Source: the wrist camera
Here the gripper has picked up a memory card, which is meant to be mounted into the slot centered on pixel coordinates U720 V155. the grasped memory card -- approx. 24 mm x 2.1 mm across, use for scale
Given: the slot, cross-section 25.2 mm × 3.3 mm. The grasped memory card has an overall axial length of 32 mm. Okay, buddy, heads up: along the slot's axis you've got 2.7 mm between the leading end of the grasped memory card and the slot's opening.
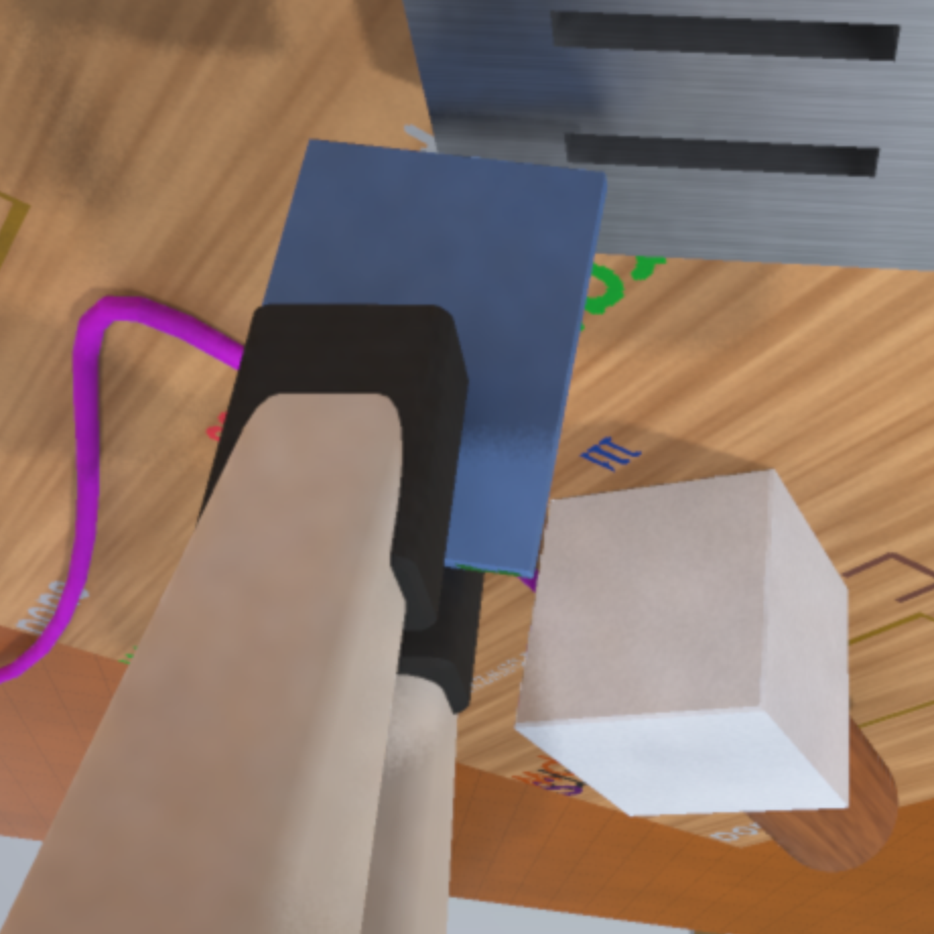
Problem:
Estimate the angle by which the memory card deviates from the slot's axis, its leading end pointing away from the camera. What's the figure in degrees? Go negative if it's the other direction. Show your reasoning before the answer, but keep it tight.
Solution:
If it were straight, the memory card would be seen about 46° from end-on
It's seen about 62° from end-on
Its tail end leans 62 - 46 = 16° farther from the camera, so its leading end points closer to the camera
So: -16
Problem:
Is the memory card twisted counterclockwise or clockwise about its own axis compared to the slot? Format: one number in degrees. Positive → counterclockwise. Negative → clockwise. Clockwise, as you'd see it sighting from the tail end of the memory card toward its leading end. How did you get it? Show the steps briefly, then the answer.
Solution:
Across its leading end, its midline runs from [313, 144] to [606, 177]
Matched to the slot, that would run from [314, 144] to [606, 177]
So it's rolled about 0°
So: 0
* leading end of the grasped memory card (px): [458, 160]
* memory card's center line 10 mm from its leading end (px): [432, 273]
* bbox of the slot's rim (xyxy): [563, 132, 880, 177]
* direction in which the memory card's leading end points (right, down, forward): [0.15, -0.93, 0.33]
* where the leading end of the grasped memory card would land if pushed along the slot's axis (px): [464, 137]
